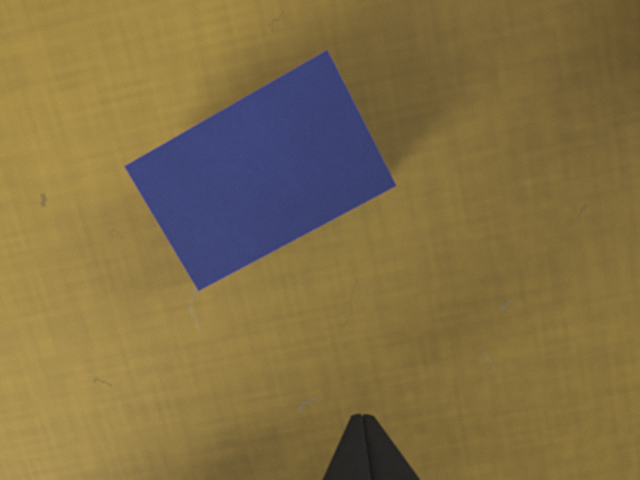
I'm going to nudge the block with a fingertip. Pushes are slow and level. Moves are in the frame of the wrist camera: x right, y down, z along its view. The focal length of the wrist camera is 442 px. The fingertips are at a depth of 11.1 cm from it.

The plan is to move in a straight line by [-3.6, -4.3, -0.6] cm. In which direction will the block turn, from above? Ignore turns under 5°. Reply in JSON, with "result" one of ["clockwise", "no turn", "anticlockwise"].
{"result": "clockwise"}
